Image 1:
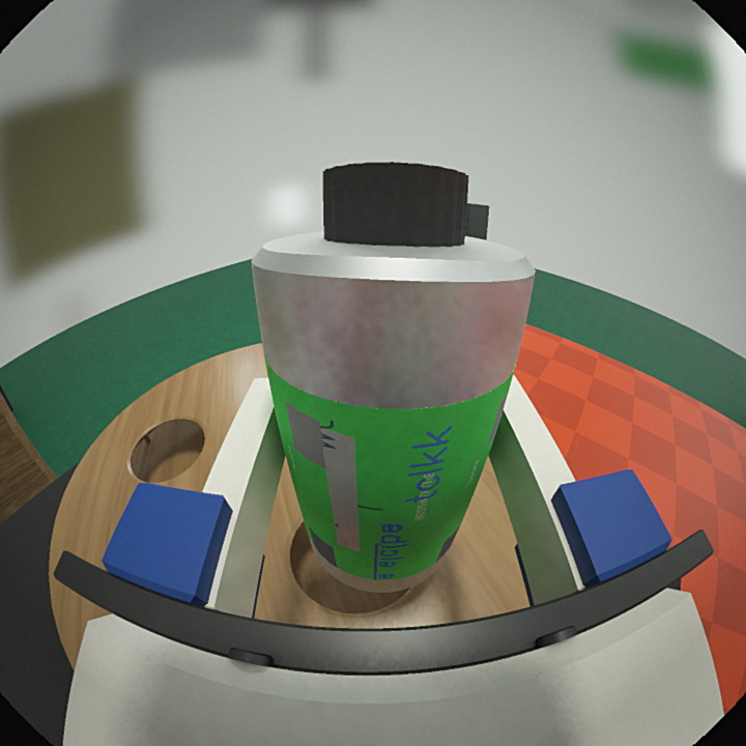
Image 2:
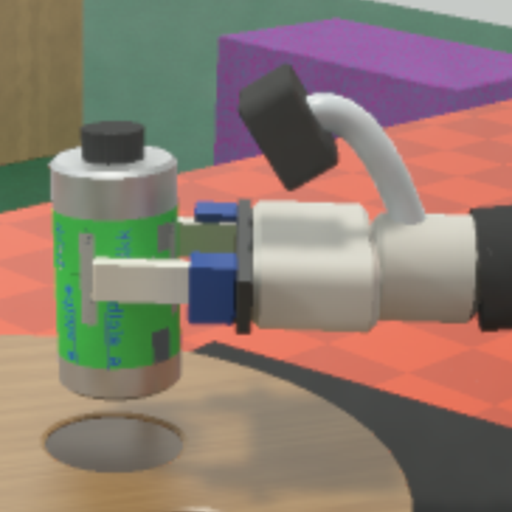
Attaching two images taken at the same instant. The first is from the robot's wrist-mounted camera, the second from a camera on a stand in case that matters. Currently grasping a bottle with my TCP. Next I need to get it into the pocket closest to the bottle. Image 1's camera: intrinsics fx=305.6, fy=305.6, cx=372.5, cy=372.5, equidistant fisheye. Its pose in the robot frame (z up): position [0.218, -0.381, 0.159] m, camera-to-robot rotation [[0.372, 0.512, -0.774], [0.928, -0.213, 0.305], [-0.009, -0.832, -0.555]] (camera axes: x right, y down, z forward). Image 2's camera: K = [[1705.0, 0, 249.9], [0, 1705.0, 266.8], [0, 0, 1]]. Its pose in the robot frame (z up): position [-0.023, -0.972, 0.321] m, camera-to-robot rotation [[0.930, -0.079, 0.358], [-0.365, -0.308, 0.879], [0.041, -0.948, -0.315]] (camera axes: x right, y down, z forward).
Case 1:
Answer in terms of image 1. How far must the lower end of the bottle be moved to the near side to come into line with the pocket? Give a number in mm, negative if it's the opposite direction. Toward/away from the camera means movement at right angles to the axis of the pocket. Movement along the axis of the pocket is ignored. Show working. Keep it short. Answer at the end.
Image 1: leading end at [381, 529], pocket at [354, 550]
Image 2: leading end at [120, 379], pocket at [114, 441]
Let g be the gap along the axis, d the offset away from image 1's camera, and s the offset to the right in image 1
s ≈ 10.4 mm
In image 1 it looks 6.2 mm out along the axis: 0.39 g + 0.91 d - 0.09 s = 6.2
In image 2 it looks 24.7 mm out along the axis: 0.91 g + 0.01 d + 0.41 s = 24.7
Solving: g = 22.5 mm, d = -1.8 mm
Answer: -1.8
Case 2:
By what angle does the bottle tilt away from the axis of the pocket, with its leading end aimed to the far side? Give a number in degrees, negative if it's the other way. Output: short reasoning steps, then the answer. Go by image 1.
Leading end at [381, 529]
50 mm back along its center line: [387, 424]
If it were straight, that would be at [383, 431]
The difference has a component of 6.9 px to the far side
At about 2.96 px/mm, that's 6.9 / 2.96 = 2.3 mm
Its top leans asin(2.3 / 50) = 3° that way, so its leading end points to the near side
Answer: -3
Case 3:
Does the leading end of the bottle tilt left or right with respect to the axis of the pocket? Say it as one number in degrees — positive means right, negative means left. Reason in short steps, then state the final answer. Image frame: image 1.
Leading end at [381, 529]
50 mm back along its center line: [387, 424]
If it were straight, that would be at [383, 431]
The difference has a component of 4.6 px right
At about 4.24 px/mm, that's 4.6 / 4.24 = 1.1 mm
Its top leans asin(1.1 / 50) = 1° that way, so its leading end points left
Answer: -1
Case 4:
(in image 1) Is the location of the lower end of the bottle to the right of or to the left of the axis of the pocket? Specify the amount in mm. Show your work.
Leading end at [381, 529], pocket at [354, 550]
Gap along the axis ≈ 22.4 mm
Pushed straight in, it lands at [380, 553]
Its miss has a component of 25.3 px right
Scale that way ≈ 2.43 px/mm
Offset = 25.3 / 2.43 = 10.4 mm
Answer: 10.4 mm right
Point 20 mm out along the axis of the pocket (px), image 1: [351, 529]
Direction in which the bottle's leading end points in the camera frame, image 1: [-0.01, 0.86, 0.51]
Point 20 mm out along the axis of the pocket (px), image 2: [115, 395]
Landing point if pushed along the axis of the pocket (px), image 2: [119, 430]
